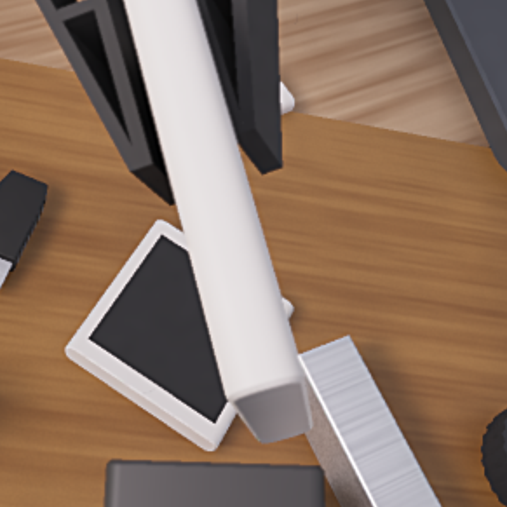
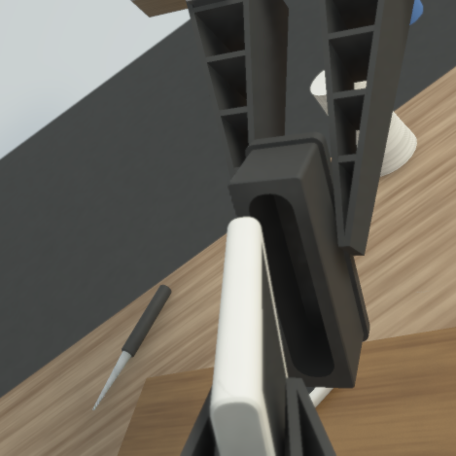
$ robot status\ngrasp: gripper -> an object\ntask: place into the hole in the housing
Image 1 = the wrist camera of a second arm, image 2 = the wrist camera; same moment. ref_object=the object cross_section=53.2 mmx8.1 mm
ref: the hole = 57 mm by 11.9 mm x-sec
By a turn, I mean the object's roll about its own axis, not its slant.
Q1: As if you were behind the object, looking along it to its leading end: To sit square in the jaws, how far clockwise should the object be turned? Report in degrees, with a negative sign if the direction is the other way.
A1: 9
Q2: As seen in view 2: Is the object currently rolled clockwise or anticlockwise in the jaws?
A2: Anticlockwise
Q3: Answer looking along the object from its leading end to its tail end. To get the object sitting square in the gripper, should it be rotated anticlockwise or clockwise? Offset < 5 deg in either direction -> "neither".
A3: Anticlockwise
